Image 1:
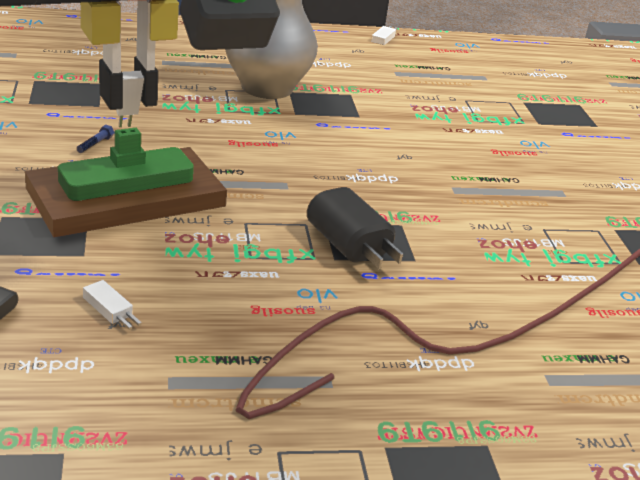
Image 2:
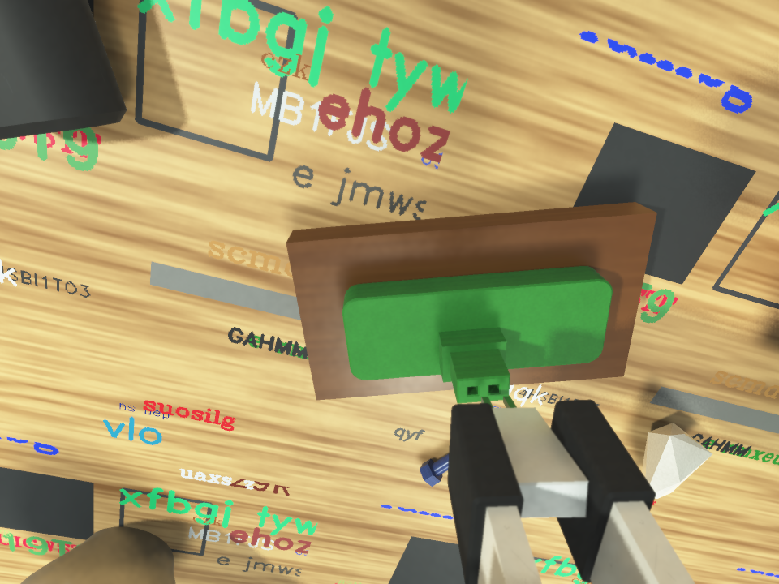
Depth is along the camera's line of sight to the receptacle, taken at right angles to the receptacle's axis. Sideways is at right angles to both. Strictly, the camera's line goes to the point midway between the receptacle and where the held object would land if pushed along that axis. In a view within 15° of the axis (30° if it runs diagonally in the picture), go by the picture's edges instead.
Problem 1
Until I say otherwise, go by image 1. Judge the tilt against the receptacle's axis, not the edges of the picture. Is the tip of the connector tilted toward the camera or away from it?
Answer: away
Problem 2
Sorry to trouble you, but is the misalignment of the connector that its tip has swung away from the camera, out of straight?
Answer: Yes
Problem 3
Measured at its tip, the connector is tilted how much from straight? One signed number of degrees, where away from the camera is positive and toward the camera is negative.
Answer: +15°
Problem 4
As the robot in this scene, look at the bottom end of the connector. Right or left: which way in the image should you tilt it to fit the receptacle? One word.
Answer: right
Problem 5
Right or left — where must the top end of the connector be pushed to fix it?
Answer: It must be pushed to the left.
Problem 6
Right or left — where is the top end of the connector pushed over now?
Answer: It is pushed over to the right.
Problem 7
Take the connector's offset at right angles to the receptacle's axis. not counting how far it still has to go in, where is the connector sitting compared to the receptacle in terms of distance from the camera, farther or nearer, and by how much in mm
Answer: nearer, 0.6 mm
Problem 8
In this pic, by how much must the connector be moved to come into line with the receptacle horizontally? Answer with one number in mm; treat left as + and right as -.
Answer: -1.9 mm
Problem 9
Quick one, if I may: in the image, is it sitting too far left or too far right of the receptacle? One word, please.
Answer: left
